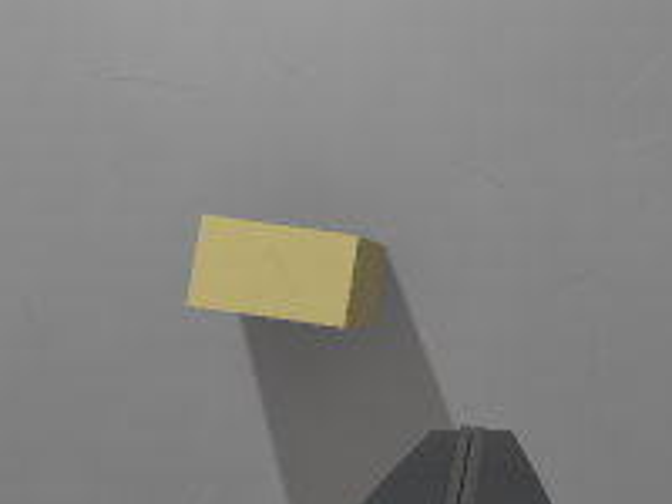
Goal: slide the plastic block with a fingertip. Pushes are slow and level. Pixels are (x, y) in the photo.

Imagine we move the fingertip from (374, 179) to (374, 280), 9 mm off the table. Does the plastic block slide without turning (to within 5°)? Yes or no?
No
